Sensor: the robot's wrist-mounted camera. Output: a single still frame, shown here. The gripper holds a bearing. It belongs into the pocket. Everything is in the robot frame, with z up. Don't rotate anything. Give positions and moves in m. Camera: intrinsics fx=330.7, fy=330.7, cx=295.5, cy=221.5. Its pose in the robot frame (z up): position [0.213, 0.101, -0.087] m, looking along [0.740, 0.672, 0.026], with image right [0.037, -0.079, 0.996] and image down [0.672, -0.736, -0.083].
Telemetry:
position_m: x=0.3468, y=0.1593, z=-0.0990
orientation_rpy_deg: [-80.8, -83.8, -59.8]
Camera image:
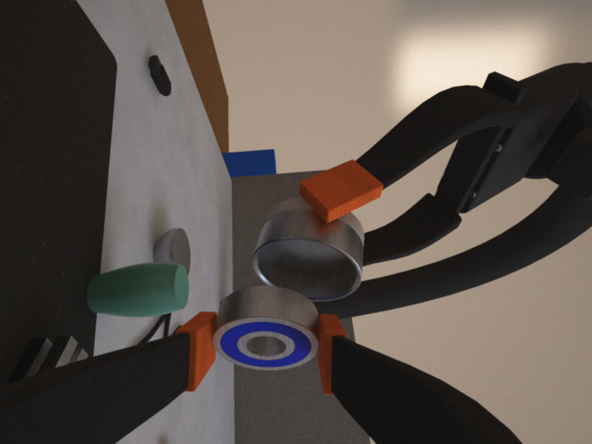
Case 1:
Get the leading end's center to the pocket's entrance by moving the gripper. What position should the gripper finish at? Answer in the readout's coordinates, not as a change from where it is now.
x=0.3355, y=0.1719, z=-0.0817
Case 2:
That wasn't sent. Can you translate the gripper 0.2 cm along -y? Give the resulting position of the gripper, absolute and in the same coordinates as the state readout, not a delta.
x=0.3468, y=0.1573, z=-0.0990
